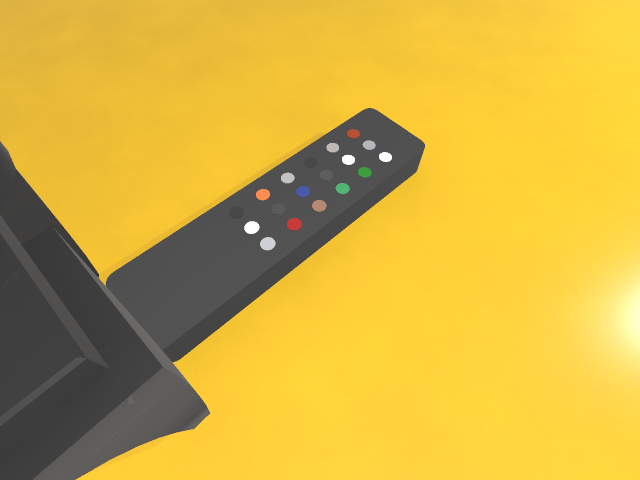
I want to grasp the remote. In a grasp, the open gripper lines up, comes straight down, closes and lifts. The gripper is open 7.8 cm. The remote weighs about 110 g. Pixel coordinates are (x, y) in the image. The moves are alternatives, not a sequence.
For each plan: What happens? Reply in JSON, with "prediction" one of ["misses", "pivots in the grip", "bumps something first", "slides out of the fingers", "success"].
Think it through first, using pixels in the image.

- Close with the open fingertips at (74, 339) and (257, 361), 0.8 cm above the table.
Way in: clear.
The fingers overlap it by 1.0 cm from their tips.
They meet a corner or a slope.
That's too steep for friction to hold.
Answer: {"prediction": "slides out of the fingers"}

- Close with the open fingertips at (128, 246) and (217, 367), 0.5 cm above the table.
Way in: clear.
The fingers overlap it by 1.3 cm from their tips.
Width at the pads: 4.4 cm
Once gripped, the pads press on it head-on.
Weight: about 110 g
Center of mass: (285, 215), 6.8 cm horizontally from the middle of where it's gripped
The pads can hold that.
Answer: {"prediction": "success"}

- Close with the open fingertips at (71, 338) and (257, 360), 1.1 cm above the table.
Way in: clear.
The fingers overlap it by 0.7 cm from their tips.
They meet a corner or a slope.
That's too steep for friction to hold.
Answer: {"prediction": "slides out of the fingers"}

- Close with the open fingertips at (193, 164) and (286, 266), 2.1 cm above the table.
Way in: clear.
Between the pads: nothing. They close 0.2 cm short of it.
Answer: {"prediction": "misses"}

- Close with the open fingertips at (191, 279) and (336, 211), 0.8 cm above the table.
Way in: a finger hits the remote at (177, 279).
Answer: {"prediction": "bumps something first"}

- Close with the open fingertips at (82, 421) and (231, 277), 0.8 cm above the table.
Way in: a finger hits the remote at (230, 258).
Answer: {"prediction": "bumps something first"}
